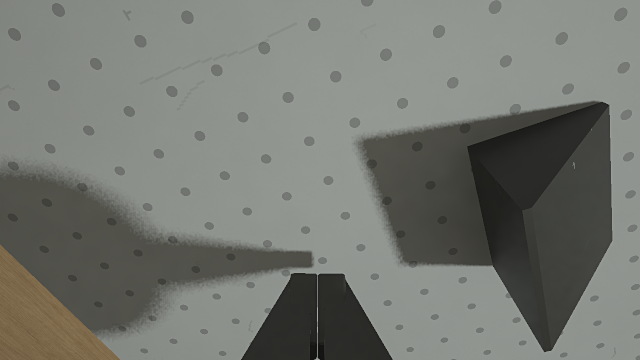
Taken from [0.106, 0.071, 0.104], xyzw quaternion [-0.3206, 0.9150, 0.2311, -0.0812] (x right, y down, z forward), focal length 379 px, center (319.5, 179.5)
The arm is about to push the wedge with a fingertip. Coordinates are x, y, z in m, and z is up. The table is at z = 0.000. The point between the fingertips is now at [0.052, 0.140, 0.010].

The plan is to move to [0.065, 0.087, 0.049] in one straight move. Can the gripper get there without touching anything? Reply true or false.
true
